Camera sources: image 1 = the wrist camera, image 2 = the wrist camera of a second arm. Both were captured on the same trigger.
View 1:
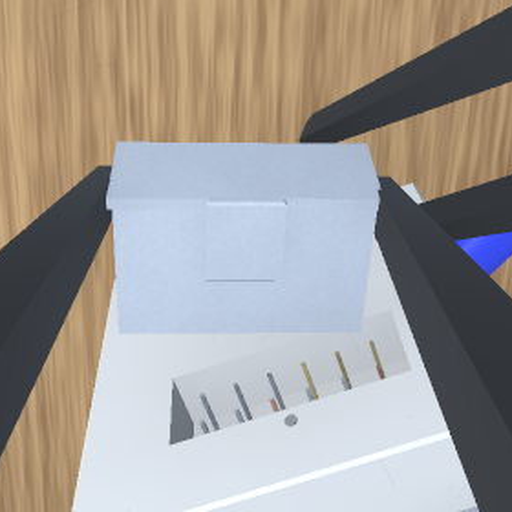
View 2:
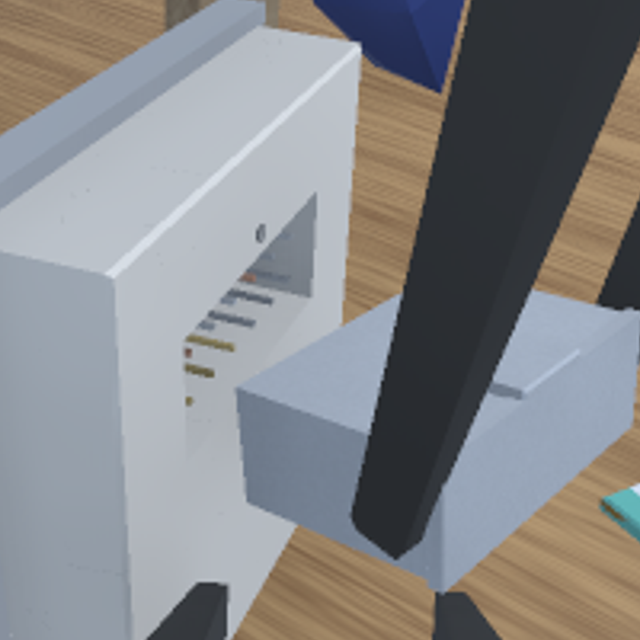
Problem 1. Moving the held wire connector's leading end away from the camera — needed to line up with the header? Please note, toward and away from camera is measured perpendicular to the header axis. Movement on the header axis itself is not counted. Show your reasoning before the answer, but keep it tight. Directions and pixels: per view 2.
View 2: leading end at x=350, y=376, header at x=257, y=316
View 1: leading end at x=239, y=302, header at x=285, y=374
Let g be the gap along the axis, d the offset away from view 2's camera, and s the offset downward in view 2
s ≈ 4.5 mm
In view 2 it looks 12.3 mm out along the axis: 0.95 g + 0.31 d - 0.01 s = 12.3
In view 1 it looks -2.6 mm across the axis (right is positive): -0.74 d + 0.67 s = -2.6
Solving: g = 10.5 mm, d = 7.6 mm
=> no
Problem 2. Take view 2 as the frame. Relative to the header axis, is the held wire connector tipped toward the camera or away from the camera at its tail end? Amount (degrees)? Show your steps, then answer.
If it were straight, the held wire connector would be seen about 77° from end-on
It's seen about 56° from end-on
Its tail end leans 77 - 56 = 21° toward the camera, so its leading end points away from the camera
=> 21° toward
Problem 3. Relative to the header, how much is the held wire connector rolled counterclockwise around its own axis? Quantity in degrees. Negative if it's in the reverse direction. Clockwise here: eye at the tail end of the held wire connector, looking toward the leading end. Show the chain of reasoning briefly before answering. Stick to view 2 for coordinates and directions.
Across its leading end, its midline runs from x=347, y=321 to x=352, y=429
Matched to the header, that would run from x=346, y=321 to x=353, y=429
So it's rolled about 2° clockwise
=> -2
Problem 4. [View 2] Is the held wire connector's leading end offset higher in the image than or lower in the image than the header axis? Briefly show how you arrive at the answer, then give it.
Leading end at x=350, y=376, header at x=257, y=316
Gap along the axis ≈ 10.5 mm
Pushed straight in, it lands at x=267, y=357
Its miss has a component of 38.3 px down in the image
Scale that way ≈ 8.53 px/mm
Offset = 38.3 / 8.53 = 4.5 mm
=> lower
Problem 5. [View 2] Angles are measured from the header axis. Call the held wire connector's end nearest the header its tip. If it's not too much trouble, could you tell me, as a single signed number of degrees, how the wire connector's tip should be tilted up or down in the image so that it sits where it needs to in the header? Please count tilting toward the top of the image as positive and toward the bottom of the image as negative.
-4°
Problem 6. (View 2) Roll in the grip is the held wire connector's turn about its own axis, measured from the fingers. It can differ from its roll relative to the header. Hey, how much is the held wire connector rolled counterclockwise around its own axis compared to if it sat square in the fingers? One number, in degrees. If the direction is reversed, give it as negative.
3
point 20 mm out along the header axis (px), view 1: x=246, y=276
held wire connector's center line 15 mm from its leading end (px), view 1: x=242, y=232
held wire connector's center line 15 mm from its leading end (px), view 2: x=455, y=411
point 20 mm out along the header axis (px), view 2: x=425, y=353
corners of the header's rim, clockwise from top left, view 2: x=317, y=189, x=311, y=298, x=186, y=465, x=184, y=340
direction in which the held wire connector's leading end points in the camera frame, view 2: [-0.79, -0.29, 0.55]
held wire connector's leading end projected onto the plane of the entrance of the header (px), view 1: x=259, y=350
